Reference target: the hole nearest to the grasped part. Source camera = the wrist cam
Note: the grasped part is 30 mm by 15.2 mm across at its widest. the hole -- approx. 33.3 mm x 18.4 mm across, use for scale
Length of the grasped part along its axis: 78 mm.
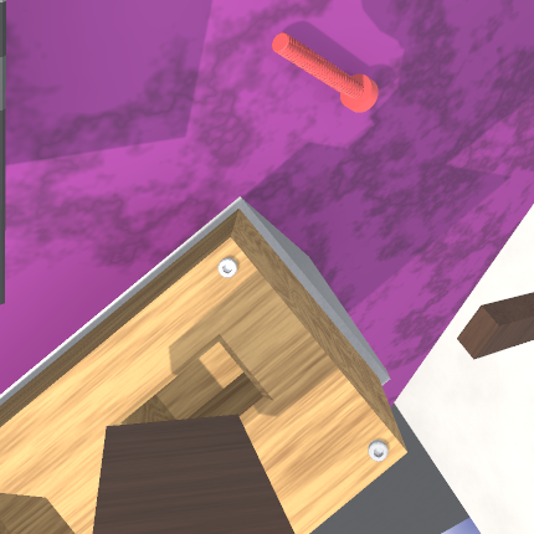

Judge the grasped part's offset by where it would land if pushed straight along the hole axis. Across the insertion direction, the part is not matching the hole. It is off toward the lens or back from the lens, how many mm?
Back from the lens, 0.6 mm.
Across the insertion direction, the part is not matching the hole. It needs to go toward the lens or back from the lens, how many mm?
Toward the lens, 0.6 mm.
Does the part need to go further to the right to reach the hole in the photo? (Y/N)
Y
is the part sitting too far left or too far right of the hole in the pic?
too far left
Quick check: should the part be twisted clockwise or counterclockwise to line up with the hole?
counterclockwise
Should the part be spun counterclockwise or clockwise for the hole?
Counterclockwise
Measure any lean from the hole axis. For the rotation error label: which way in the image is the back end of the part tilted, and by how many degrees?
Right, 10°
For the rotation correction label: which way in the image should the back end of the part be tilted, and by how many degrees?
Left, 10°
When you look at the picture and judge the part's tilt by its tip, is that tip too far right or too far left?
The tip is too far left.
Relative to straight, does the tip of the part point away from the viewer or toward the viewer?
away
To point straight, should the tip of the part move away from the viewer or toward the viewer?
toward
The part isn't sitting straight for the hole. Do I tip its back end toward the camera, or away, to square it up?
Away
